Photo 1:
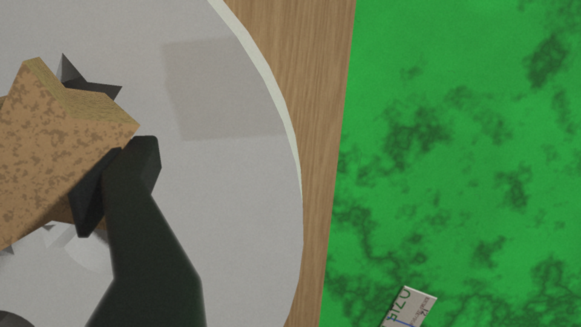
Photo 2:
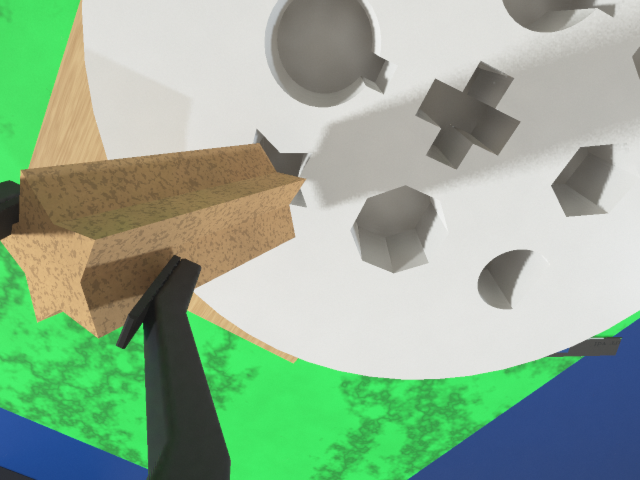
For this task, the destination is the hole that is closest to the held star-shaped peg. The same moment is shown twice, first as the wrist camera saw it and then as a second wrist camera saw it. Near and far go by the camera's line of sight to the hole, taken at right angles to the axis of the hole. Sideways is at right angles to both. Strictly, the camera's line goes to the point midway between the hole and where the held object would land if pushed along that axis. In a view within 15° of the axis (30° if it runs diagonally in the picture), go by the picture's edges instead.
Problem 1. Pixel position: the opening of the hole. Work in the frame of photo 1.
x=76, y=107
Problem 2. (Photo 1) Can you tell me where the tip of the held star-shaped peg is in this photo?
x=49, y=114
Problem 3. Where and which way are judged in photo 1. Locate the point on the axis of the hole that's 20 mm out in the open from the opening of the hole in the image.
x=51, y=118
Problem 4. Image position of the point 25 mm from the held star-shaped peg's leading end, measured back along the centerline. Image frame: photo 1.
x=48, y=124
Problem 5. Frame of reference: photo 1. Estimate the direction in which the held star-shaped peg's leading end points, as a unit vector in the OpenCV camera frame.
[-0.45, -0.22, 0.87]
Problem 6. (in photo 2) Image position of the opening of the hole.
x=270, y=177
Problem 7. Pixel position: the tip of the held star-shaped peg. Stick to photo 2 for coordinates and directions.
x=265, y=195
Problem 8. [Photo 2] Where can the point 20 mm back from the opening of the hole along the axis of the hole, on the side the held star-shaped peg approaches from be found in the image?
x=263, y=192
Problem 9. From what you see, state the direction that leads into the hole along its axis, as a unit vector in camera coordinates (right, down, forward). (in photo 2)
[0.03, -0.48, 0.88]
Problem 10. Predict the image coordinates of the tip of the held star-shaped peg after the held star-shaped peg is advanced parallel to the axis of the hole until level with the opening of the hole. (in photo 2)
x=271, y=180
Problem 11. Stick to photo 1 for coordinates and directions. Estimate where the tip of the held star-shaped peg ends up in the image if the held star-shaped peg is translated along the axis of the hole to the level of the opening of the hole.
x=72, y=104
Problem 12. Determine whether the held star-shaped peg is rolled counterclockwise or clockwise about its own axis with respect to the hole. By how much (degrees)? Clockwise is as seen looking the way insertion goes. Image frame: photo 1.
clockwise, 4°
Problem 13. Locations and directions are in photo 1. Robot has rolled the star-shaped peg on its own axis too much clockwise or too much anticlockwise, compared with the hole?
clockwise
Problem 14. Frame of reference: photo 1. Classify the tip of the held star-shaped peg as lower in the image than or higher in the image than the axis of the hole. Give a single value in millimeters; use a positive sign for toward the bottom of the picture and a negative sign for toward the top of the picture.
-1.5
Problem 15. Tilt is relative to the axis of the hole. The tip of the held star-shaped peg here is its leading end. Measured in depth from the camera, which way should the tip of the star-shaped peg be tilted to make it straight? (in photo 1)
Toward the camera
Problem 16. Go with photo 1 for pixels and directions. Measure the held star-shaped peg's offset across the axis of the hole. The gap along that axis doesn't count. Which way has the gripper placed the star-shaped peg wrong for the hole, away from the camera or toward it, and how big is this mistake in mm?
Away from the camera, 0.7 mm.
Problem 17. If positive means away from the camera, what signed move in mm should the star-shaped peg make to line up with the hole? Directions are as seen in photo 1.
-0.7 mm
